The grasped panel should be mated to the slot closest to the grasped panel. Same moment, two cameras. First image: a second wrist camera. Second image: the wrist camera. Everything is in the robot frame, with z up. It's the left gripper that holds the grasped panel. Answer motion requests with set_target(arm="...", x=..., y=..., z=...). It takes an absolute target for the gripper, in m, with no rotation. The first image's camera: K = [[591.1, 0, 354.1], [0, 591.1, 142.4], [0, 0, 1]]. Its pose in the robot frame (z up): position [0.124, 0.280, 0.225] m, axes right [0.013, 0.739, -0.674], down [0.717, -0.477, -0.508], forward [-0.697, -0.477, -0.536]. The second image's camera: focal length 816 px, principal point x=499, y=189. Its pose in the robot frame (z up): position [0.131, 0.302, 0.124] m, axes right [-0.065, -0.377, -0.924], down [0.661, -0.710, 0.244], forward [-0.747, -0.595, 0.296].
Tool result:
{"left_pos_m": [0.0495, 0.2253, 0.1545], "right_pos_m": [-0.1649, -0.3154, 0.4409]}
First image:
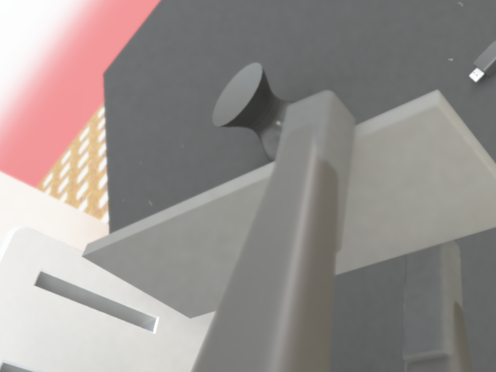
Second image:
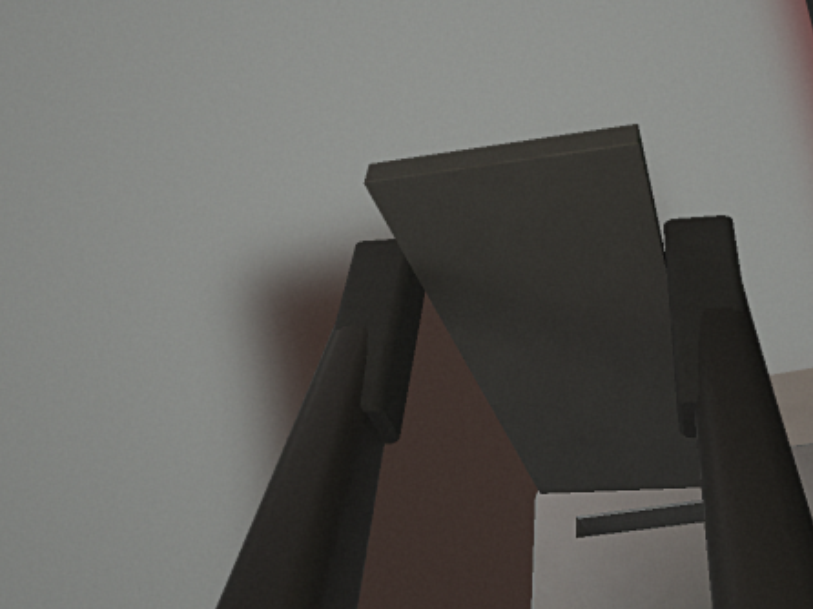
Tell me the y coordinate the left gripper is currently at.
0.2253 m
